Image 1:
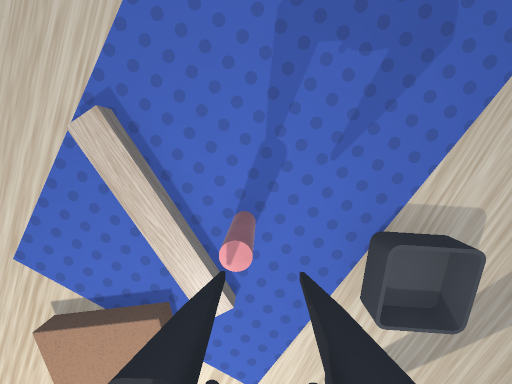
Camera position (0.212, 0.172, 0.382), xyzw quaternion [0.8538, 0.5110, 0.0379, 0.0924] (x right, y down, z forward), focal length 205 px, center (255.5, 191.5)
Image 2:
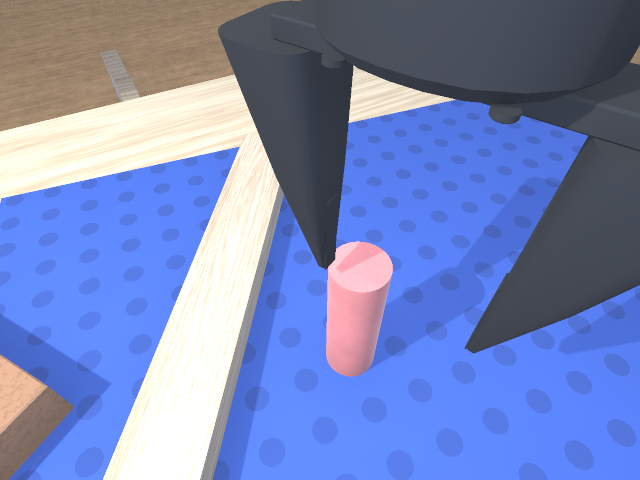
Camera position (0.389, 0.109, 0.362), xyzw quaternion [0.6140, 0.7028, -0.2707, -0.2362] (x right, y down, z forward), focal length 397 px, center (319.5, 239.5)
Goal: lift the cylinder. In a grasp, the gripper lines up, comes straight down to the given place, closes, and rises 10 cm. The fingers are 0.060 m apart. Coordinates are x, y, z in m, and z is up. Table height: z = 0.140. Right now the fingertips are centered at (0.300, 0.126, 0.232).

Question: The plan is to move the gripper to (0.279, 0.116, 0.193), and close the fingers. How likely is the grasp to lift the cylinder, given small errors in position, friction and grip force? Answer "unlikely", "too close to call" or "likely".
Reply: likely

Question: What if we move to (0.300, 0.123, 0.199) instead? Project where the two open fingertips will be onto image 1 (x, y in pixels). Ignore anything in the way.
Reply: (229, 255) and (291, 256)

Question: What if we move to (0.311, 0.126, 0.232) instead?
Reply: (232, 286) and (305, 287)

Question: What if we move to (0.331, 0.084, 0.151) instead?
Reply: (220, 270) and (268, 270)

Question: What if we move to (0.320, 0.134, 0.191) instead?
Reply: (249, 263) and (308, 264)

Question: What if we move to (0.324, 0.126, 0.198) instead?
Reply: (243, 274) and (304, 274)

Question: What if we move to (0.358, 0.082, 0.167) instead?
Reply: (227, 296) and (278, 296)

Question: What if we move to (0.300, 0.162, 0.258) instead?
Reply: (265, 275) and (355, 276)

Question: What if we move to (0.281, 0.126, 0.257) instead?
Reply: (205, 273) and (293, 274)
